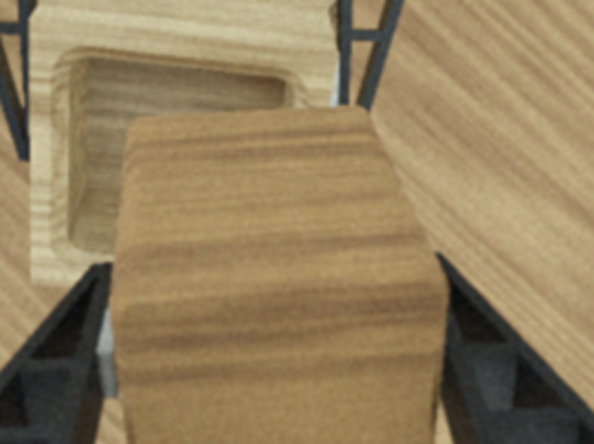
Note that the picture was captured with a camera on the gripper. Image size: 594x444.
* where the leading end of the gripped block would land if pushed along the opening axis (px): (253, 169)
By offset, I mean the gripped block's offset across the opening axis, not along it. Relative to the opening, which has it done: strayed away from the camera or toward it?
toward
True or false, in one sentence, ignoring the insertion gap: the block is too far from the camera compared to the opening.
False, it is not too far from the camera.
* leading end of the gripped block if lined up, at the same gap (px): (168, 222)
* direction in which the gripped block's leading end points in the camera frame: [-0.11, -0.50, 0.86]
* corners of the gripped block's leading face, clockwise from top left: (133, 121), (362, 109), (357, 298), (153, 313)
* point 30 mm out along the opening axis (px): (156, 297)
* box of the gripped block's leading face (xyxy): [133, 109, 362, 313]
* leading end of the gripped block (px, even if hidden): (253, 216)
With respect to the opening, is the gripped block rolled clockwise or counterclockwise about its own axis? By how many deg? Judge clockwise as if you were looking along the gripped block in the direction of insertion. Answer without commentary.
counterclockwise, 8 degrees
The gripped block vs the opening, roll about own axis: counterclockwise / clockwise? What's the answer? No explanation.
counterclockwise
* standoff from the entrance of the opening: 13.2 mm
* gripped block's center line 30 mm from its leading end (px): (277, 368)
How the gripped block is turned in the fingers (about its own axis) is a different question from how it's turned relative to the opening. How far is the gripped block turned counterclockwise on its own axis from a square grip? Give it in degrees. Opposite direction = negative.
0
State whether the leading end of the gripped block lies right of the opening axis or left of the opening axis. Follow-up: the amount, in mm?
right, 10.1 mm
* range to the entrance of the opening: 12.8 cm
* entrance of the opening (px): (175, 175)
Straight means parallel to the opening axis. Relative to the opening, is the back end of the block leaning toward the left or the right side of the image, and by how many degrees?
Toward the right side, 4 degrees
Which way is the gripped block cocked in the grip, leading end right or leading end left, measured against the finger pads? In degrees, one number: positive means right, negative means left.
-4
